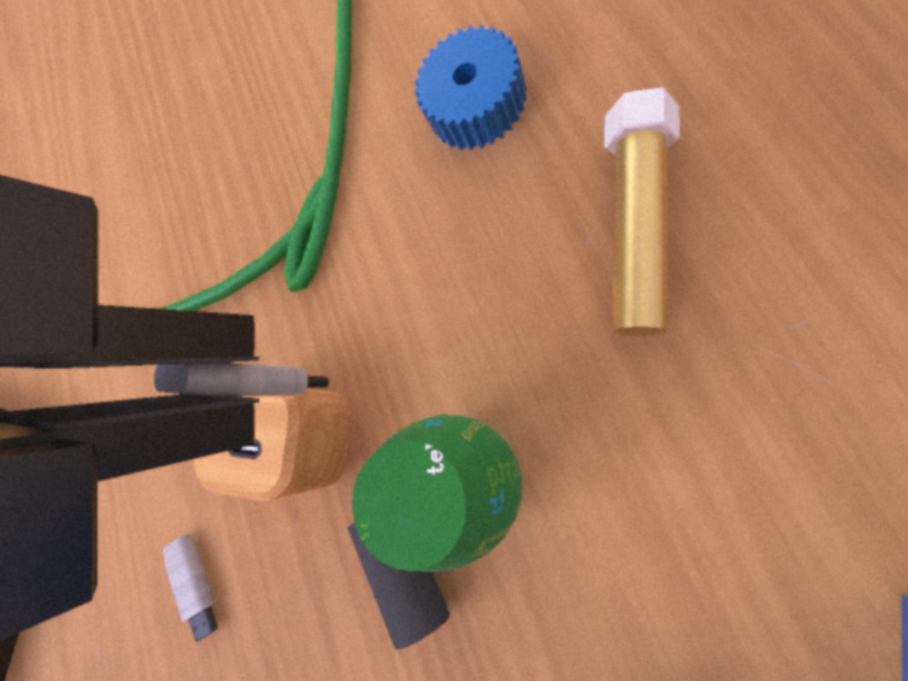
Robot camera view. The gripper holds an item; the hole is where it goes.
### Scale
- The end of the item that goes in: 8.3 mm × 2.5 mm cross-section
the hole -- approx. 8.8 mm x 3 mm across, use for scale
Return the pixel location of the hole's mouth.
[244, 448]

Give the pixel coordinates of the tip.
[315, 381]

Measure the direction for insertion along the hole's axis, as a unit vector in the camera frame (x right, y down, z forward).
[0.31, 0.17, 0.93]

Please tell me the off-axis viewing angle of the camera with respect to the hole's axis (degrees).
43°

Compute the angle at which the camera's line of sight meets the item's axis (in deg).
46°

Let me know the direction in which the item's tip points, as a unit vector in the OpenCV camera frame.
[0.49, 0.10, 0.87]

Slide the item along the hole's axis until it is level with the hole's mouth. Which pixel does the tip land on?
[347, 386]

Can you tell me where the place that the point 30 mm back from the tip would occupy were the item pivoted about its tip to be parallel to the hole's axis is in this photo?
[196, 365]

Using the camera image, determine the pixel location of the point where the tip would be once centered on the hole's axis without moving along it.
[202, 451]

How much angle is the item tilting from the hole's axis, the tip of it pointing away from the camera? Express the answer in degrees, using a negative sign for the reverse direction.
-11

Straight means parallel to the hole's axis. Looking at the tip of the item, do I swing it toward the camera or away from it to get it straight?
Away

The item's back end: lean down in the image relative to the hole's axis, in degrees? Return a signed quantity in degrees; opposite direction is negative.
3

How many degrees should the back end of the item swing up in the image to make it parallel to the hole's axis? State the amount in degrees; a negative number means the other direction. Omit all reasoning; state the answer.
3

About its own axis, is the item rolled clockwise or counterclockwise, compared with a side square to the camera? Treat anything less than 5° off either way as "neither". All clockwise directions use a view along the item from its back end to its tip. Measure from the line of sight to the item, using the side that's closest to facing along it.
neither

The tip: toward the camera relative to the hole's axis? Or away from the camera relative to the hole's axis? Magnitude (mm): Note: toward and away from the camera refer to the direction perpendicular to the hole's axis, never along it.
Toward, 29.1 mm

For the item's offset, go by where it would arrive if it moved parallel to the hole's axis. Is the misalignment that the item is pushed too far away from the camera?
No
